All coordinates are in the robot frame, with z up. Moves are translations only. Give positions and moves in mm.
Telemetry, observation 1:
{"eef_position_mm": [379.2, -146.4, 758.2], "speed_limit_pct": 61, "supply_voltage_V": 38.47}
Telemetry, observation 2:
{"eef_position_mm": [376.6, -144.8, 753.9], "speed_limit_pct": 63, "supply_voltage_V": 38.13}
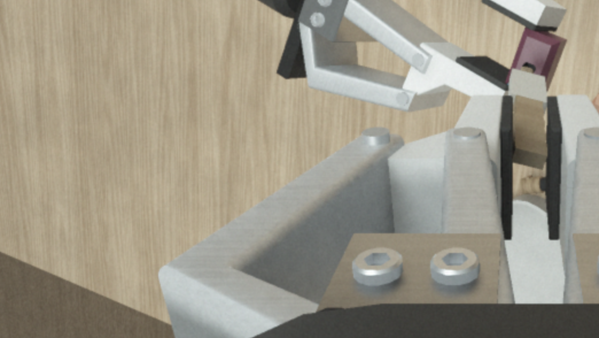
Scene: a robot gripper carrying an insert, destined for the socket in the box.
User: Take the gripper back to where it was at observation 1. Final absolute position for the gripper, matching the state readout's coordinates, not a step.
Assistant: [379.2, -146.4, 758.2]

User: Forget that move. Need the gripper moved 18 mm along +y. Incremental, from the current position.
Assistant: [0.0, 18.0, 0.0]

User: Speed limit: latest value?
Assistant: 63%
